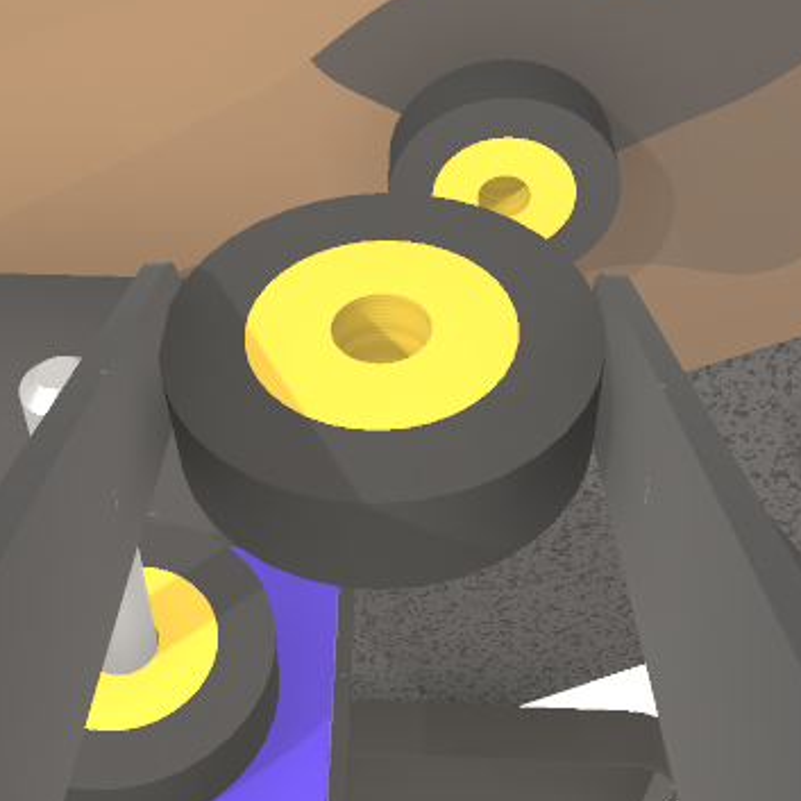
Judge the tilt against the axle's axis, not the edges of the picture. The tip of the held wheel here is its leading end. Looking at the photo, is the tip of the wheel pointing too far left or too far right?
It's pointing too far right.
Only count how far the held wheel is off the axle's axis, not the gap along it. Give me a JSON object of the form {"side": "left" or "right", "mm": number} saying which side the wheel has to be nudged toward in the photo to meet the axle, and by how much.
{"side": "left", "mm": 32.6}
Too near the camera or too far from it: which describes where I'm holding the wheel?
Too near the camera.
